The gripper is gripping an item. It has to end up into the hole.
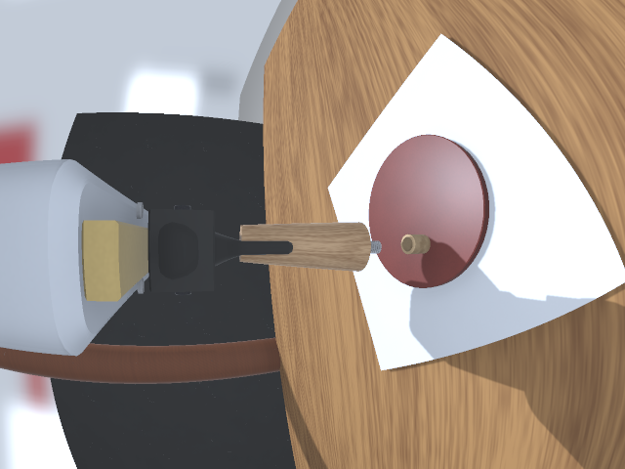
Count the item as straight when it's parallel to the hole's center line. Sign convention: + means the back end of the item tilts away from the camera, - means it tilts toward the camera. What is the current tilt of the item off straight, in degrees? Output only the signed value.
+7

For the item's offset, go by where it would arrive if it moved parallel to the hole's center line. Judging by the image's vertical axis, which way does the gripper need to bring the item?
Up

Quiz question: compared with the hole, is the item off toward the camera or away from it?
Away from it

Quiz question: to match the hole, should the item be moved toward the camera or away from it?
Toward it

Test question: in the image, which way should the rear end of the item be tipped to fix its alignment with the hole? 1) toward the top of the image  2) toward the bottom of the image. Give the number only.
2

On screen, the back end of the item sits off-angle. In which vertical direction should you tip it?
Down

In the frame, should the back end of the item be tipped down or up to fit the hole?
down
